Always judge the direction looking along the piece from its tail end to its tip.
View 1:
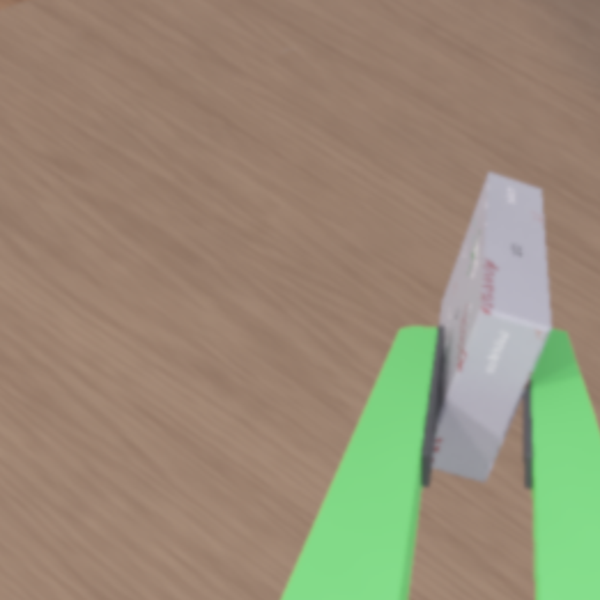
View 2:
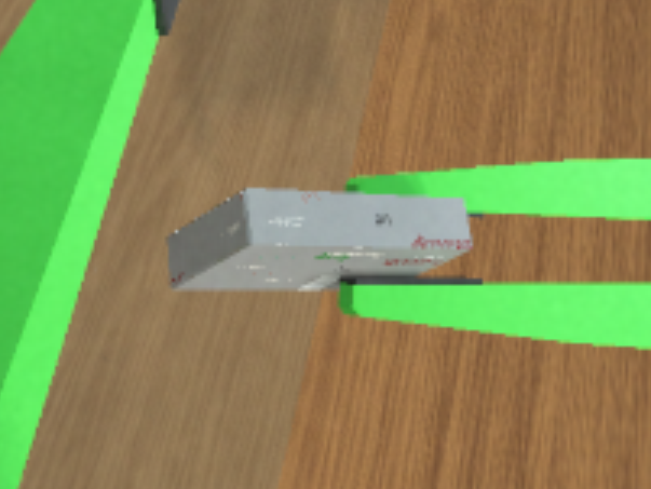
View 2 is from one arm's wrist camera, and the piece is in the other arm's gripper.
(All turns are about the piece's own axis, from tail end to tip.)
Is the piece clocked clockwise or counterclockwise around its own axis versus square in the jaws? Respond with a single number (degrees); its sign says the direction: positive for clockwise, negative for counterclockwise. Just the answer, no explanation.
18

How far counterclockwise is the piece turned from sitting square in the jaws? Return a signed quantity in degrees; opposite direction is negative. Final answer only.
-18
